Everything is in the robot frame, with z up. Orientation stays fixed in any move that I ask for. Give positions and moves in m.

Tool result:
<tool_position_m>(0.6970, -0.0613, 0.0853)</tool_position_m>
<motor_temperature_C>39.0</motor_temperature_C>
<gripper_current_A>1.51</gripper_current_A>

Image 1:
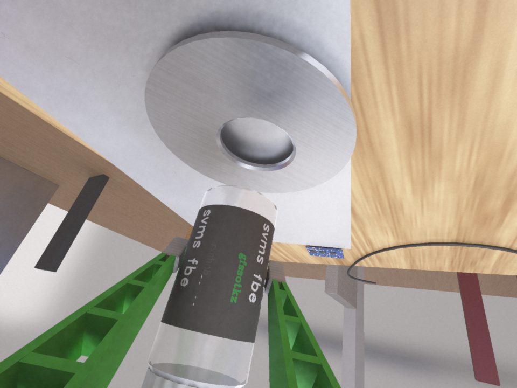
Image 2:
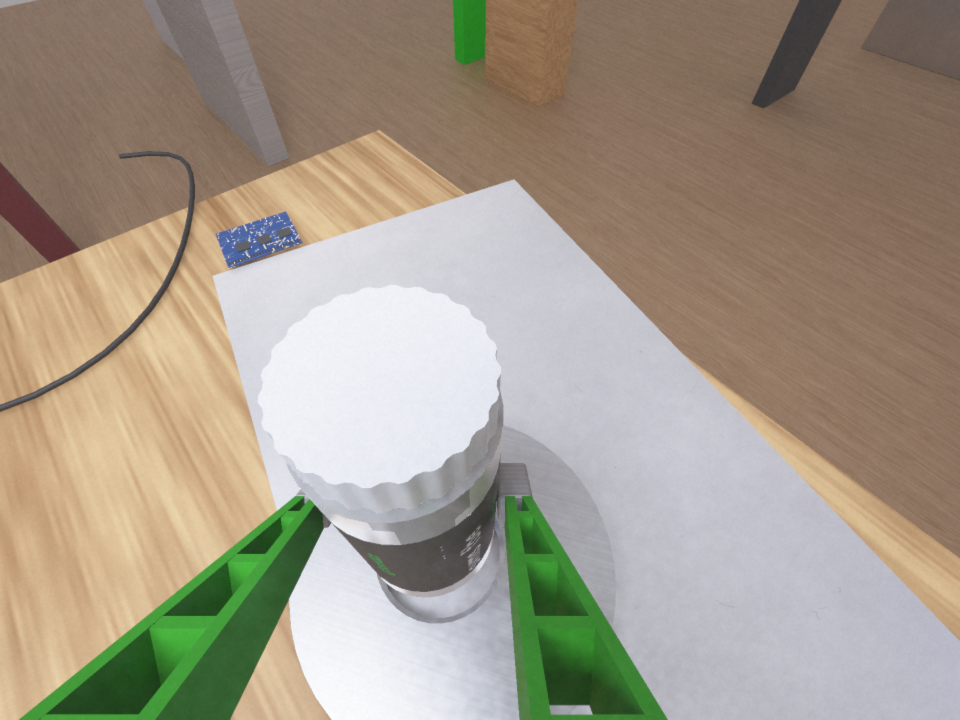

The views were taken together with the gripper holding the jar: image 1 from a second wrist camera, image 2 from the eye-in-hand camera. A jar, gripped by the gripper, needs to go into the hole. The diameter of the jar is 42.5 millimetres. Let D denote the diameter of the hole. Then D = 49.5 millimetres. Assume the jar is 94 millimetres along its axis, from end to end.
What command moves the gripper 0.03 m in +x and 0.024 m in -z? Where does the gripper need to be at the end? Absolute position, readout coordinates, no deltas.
(0.7270, -0.0613, 0.0613)
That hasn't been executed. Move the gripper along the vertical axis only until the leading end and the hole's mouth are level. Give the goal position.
(0.6970, -0.0613, 0.0429)
